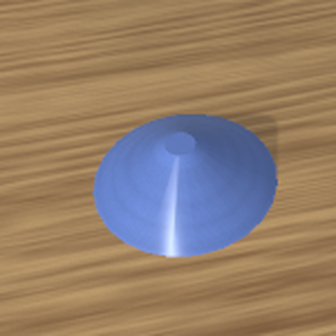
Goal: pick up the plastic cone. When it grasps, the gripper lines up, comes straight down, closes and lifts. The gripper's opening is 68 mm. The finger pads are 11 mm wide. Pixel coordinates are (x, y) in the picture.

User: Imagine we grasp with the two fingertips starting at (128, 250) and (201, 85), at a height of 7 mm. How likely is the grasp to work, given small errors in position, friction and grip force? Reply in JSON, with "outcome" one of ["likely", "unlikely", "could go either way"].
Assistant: {"outcome": "unlikely"}
